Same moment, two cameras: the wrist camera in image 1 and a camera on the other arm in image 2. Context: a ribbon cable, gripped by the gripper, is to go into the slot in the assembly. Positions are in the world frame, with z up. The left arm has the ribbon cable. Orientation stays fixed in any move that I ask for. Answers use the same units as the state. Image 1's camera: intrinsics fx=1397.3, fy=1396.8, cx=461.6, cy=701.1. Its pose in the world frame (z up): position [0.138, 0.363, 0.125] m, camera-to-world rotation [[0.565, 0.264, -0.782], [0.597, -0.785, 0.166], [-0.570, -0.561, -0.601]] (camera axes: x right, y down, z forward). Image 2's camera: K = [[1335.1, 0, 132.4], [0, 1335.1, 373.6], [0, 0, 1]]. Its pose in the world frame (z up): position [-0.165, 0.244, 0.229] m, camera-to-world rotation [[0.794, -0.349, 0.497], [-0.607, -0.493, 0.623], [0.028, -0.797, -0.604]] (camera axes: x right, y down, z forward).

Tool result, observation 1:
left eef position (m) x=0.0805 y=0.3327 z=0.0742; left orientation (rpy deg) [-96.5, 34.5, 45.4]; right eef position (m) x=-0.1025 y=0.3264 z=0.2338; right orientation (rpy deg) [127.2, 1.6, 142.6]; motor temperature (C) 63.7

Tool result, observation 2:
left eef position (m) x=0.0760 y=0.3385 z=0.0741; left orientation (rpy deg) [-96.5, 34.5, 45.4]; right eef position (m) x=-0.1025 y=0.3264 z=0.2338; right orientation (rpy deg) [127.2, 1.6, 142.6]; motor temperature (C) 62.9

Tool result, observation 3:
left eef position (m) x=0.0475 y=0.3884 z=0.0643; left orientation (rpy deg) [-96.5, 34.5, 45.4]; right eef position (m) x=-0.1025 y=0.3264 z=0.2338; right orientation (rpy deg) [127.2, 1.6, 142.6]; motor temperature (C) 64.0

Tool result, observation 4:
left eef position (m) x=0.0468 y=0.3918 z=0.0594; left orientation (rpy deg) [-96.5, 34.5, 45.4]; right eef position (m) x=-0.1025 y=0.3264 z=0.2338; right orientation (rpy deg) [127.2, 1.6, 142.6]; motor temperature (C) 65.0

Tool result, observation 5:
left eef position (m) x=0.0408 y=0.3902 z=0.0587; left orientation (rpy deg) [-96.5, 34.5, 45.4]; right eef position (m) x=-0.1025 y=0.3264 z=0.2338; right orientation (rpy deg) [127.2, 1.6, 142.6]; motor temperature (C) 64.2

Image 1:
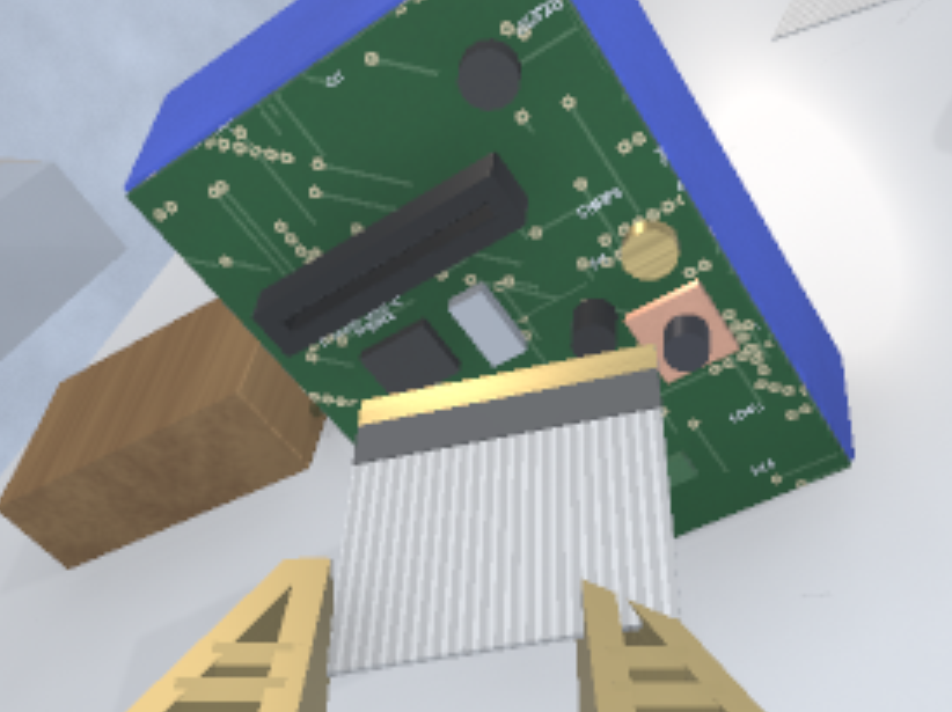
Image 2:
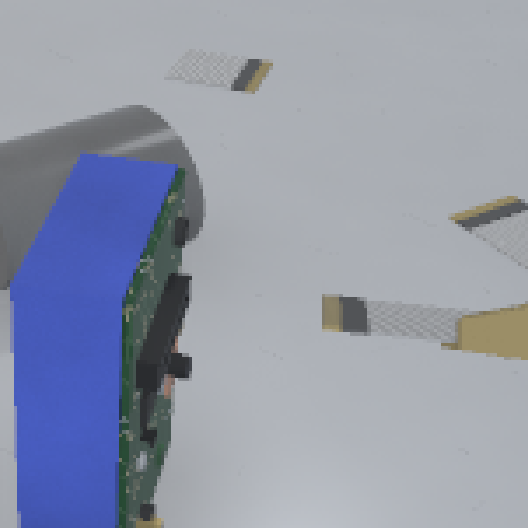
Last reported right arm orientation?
[127.2, 1.6, 142.6]
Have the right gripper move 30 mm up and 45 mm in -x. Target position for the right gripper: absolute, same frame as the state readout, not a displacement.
x=-0.1475 y=0.3264 z=0.2638
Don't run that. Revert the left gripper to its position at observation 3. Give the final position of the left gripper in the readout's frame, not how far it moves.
x=0.0475 y=0.3884 z=0.0643
